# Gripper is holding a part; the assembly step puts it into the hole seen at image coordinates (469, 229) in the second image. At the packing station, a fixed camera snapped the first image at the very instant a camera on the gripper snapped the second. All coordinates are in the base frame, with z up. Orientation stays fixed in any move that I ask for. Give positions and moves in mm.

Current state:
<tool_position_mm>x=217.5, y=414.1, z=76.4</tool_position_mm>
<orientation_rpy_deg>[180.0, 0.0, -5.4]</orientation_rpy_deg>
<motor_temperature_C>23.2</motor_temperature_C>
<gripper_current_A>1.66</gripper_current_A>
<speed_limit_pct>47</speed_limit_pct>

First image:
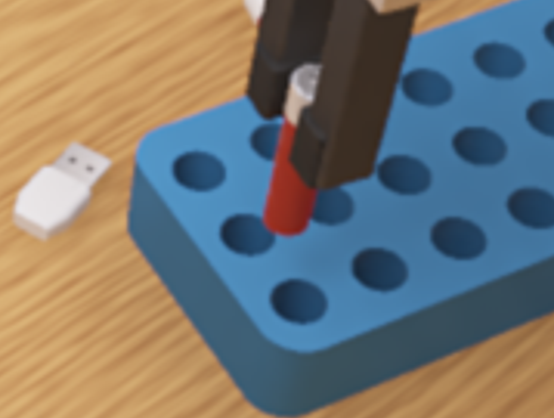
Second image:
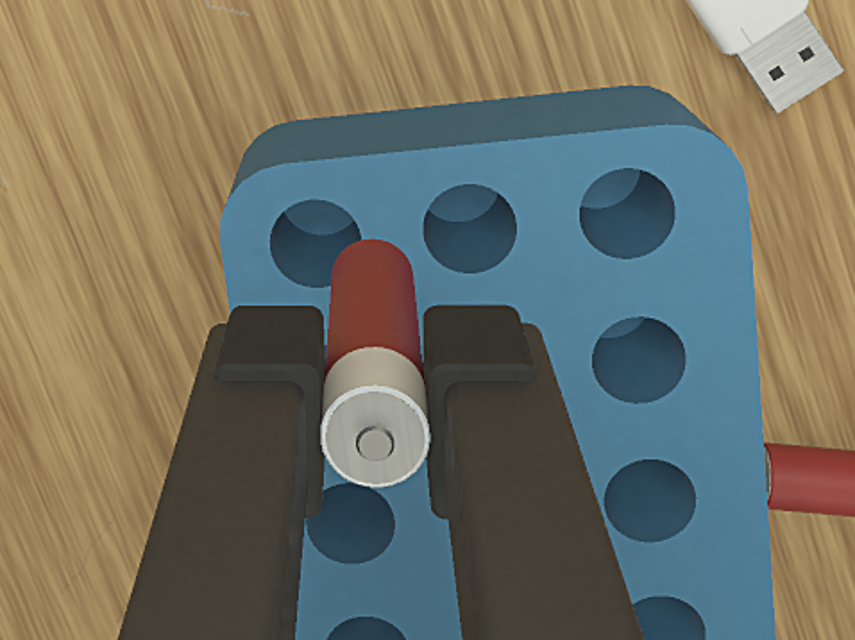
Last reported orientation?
[180.0, 0.0, -5.4]
